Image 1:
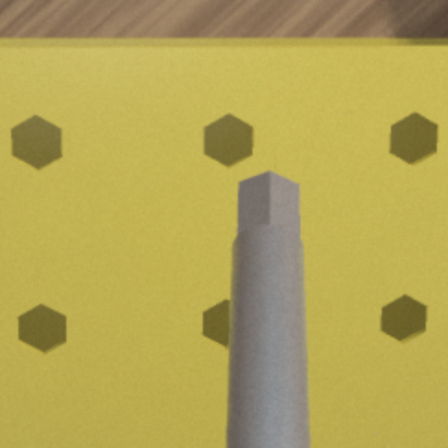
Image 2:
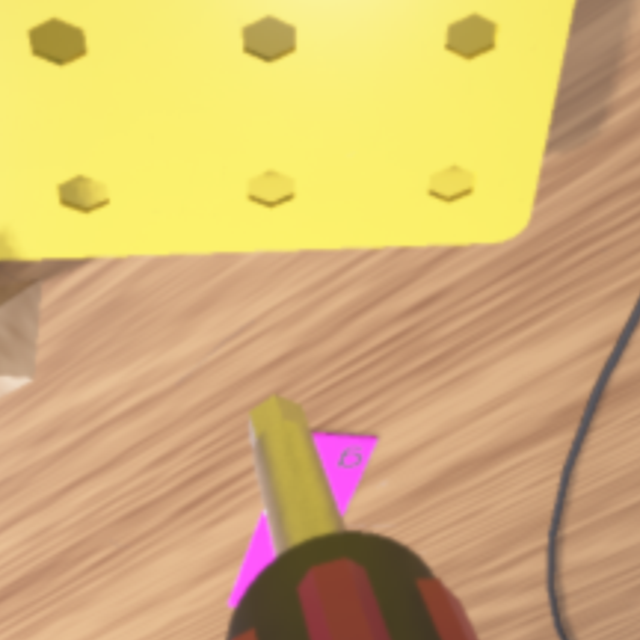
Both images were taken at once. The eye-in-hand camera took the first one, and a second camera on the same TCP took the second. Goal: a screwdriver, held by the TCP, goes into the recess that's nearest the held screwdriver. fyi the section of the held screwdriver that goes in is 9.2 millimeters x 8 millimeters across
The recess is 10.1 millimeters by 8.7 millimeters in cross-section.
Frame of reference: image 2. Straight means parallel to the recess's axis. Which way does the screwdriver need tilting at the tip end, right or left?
Right
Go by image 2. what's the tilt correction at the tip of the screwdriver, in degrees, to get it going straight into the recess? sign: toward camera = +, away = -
+31°
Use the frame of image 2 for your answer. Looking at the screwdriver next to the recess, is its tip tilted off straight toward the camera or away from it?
Its tip is tilted off away from the camera.
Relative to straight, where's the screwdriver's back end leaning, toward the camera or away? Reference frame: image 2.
It's leaning toward the camera.
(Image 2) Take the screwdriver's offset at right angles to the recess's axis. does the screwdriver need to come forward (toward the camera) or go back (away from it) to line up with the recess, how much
forward, 3.1 mm
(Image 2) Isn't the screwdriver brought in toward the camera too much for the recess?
No
